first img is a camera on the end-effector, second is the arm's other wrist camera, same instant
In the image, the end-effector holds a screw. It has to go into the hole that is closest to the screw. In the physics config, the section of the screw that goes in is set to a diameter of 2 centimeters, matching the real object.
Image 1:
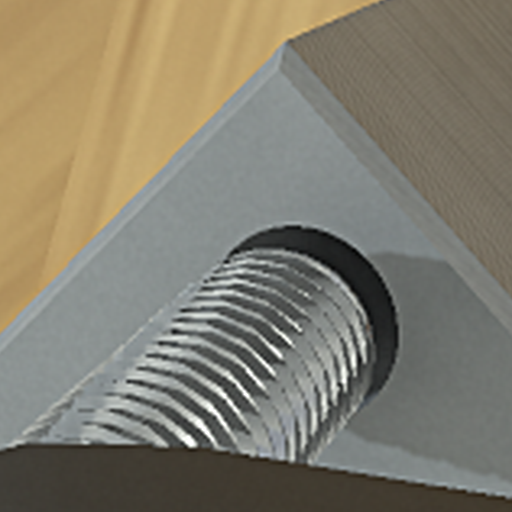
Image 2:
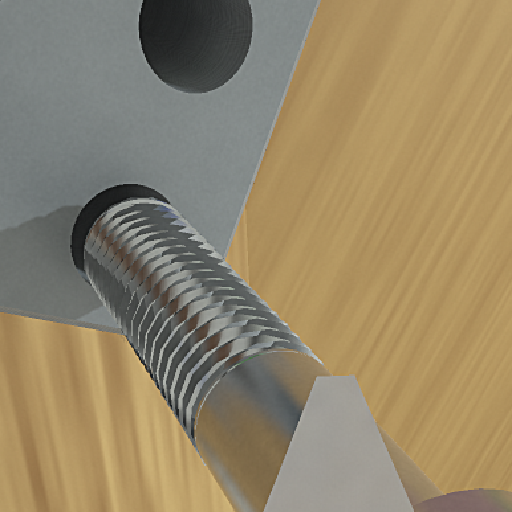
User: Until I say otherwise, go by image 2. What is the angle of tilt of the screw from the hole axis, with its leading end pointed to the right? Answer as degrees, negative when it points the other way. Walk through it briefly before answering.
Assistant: Leading end at [139, 251]
50 mm back along its center line: [247, 391]
If it were straight, that would be at [285, 379]
The difference has a component of 39.3 px to the left
At about 6.92 px/mm, that's 39.3 / 6.92 = 5.7 mm
Its rear end leans asin(5.7 / 50) = 7° that way, so its leading end points to the right
Answer: +7

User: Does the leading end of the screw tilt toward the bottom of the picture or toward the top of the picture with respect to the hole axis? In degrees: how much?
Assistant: 0°

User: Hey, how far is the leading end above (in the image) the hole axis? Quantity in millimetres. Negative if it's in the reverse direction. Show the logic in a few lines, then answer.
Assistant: Leading end at [139, 251], hole at [127, 241]
Gap along the axis ≈ 5.6 mm
Pushed straight in, it lands at [126, 240]
Its miss has a component of 0.4 px toward the top of the picture
Scale that way ≈ 5.43 px/mm
Offset = 0.4 / 5.43 = 0.1 mm
Answer: +0.1

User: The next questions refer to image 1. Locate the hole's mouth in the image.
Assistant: [300, 325]

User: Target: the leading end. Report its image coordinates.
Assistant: [278, 342]

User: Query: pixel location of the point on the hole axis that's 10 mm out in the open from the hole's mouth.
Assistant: [258, 354]

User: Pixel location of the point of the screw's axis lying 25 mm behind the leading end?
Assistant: [190, 435]

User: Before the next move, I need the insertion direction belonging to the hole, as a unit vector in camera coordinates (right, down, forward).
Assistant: [0.52, -0.34, 0.78]

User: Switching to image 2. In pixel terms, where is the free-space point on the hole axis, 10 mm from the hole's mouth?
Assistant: [150, 261]

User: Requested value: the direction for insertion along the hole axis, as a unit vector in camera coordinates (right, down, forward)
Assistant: [-0.54, -0.49, 0.69]

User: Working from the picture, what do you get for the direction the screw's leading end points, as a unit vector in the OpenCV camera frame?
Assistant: [-0.44, -0.52, 0.73]

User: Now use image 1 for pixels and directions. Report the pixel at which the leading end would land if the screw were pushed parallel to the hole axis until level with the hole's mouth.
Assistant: [301, 326]

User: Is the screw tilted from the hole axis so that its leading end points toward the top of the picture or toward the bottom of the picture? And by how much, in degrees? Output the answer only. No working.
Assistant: Up, 2°

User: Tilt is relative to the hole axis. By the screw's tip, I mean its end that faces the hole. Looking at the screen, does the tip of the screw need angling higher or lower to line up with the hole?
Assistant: Lower
